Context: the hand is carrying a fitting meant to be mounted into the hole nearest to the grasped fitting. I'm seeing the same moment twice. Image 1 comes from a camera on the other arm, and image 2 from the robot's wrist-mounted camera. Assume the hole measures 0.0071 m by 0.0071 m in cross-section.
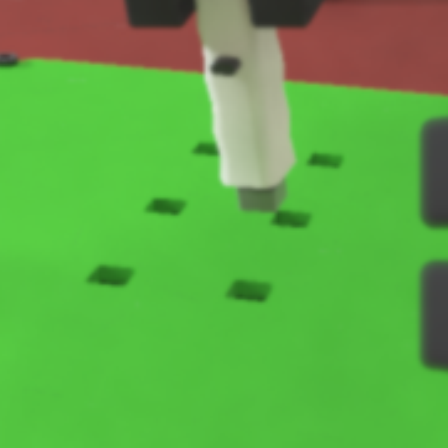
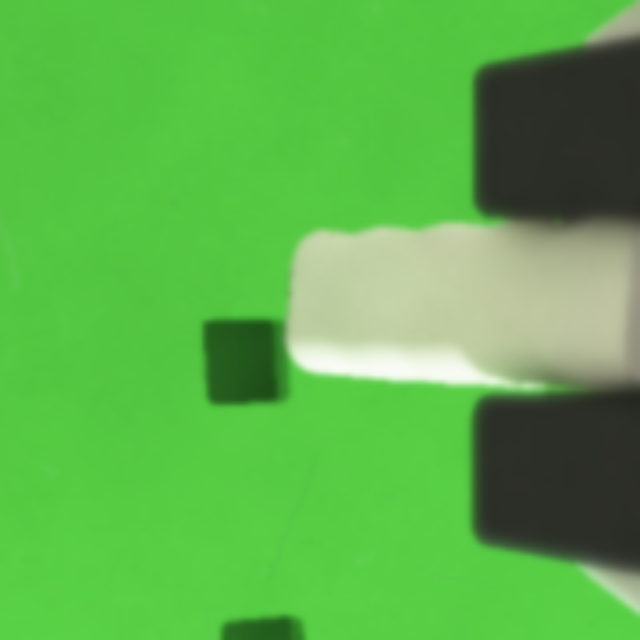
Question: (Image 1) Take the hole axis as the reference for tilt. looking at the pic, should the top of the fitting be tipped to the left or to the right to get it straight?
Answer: right

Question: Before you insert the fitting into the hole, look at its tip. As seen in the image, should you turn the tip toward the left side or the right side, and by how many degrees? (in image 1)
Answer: The left side, 6.7 degrees

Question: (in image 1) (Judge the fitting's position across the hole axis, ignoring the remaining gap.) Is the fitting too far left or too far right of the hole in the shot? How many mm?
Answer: Right, 2.5 mm

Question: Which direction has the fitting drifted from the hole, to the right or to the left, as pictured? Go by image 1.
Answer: It has drifted to the right.

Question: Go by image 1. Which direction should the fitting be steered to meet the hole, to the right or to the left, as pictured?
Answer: It should be steered to the left.

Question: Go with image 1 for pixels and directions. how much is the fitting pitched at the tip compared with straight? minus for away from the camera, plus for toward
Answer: -4.1°

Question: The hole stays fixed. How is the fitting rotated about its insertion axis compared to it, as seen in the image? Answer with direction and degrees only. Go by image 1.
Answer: clockwise 6.8 degrees

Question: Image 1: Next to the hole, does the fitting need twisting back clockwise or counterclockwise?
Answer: counterclockwise

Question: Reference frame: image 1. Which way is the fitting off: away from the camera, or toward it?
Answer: toward

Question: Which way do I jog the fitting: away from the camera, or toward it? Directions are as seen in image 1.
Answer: away
